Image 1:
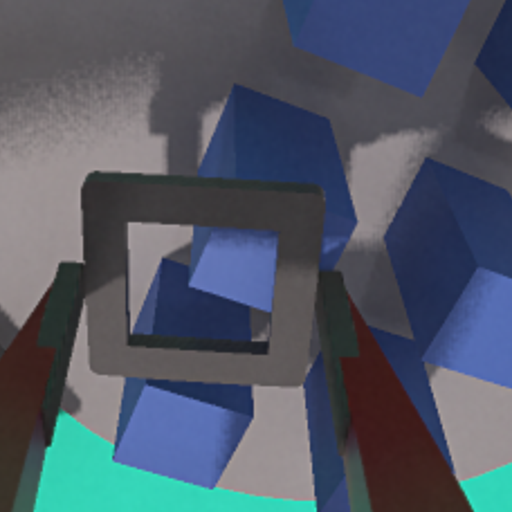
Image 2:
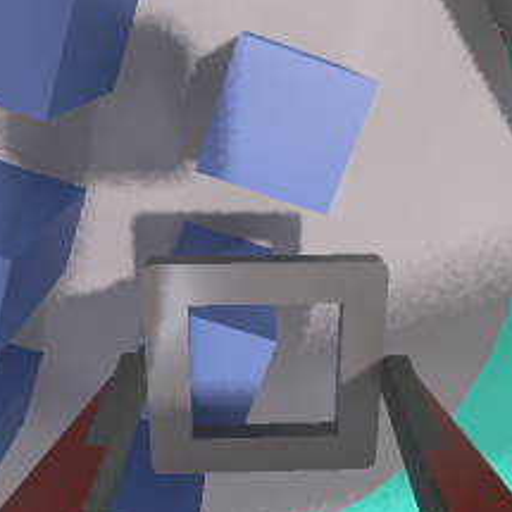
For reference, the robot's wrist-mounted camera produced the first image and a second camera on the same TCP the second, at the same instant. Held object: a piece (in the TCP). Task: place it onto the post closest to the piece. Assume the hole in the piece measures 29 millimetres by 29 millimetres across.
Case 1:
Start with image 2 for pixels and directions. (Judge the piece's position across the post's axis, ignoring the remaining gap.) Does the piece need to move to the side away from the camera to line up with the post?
Yes

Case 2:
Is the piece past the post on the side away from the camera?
No

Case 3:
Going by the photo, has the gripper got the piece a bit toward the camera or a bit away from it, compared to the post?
A bit toward the camera, 6.2 mm.

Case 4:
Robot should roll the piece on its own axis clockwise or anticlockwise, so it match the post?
clockwise

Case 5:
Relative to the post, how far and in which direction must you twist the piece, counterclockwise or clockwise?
Twist it 19° clockwise.

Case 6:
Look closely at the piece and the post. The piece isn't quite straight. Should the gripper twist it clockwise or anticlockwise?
clockwise

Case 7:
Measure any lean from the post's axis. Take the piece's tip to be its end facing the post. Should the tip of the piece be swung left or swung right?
It should be swung right.

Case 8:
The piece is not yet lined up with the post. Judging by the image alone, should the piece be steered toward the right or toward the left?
Toward the left

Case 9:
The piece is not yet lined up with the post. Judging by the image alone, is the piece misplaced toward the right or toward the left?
Toward the right

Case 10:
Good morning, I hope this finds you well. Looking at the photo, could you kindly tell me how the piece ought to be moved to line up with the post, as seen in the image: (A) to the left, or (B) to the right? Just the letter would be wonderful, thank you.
A
